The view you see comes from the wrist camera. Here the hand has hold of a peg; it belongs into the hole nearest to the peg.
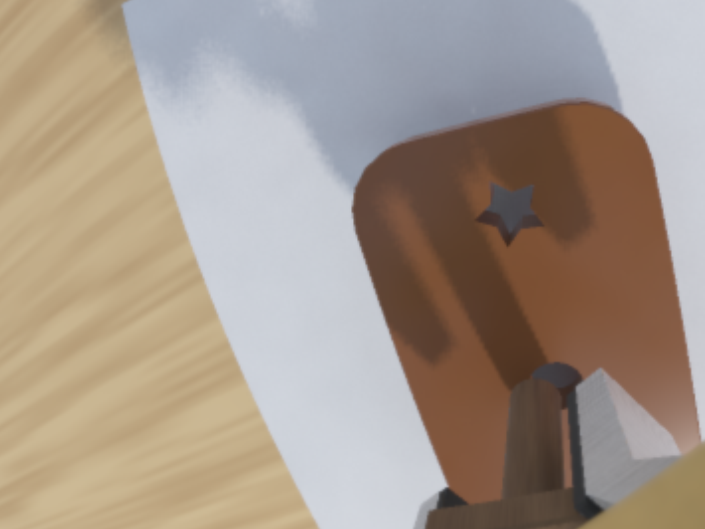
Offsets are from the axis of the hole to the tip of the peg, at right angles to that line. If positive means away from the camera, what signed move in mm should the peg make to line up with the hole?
-0.8 mm
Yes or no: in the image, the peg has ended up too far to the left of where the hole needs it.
Yes
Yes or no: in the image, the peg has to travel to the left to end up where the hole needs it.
No
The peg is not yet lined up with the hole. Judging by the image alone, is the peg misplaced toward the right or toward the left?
Toward the left
